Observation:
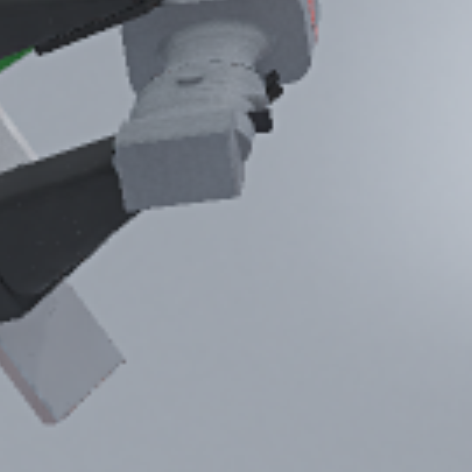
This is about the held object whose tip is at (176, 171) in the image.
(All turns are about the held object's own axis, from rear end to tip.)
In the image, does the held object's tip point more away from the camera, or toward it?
toward
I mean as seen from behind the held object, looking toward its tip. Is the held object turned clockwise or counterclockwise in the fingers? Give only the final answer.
counterclockwise
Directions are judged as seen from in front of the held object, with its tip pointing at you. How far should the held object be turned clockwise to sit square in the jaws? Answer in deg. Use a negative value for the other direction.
-26
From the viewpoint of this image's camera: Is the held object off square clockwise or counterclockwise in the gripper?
clockwise
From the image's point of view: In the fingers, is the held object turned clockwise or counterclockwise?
clockwise
